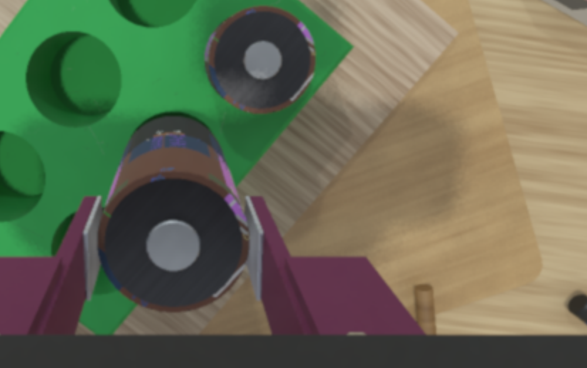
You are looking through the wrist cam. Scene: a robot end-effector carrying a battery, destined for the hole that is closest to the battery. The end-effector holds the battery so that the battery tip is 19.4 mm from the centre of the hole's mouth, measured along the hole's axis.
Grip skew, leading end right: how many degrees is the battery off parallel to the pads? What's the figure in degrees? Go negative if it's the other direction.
0
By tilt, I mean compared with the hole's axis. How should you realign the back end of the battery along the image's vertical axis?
Tilt it up
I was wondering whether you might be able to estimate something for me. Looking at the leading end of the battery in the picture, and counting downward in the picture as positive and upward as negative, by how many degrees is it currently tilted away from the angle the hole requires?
-5°
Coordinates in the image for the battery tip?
(173, 166)
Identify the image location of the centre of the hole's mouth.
(172, 158)
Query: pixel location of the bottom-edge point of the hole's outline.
(172, 203)
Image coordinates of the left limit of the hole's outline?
(125, 158)
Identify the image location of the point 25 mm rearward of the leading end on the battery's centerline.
(173, 191)
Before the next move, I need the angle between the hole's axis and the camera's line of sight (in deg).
10
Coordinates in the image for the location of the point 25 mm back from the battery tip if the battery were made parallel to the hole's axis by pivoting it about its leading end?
(172, 184)
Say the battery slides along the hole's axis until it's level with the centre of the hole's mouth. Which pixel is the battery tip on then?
(173, 155)
